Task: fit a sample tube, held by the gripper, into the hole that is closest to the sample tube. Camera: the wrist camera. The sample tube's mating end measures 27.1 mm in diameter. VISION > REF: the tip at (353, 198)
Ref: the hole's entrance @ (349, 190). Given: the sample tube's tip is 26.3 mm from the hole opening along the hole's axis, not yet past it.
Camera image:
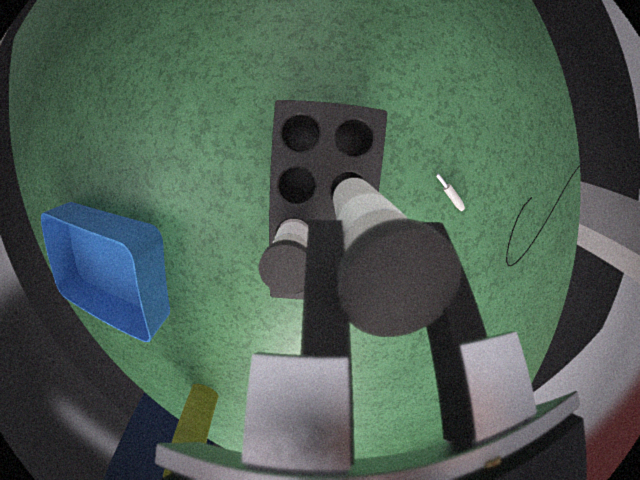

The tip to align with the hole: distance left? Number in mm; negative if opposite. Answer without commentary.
-1.0
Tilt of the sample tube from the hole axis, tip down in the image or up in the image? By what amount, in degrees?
Up, 1°
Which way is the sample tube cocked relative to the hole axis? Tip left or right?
Right
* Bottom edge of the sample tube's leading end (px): (353, 215)
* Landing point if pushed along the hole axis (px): (348, 191)
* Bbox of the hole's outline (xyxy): [331, 171, 367, 208]
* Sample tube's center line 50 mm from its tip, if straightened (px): (371, 220)
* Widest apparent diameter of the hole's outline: 37 px
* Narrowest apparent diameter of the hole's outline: 36 px
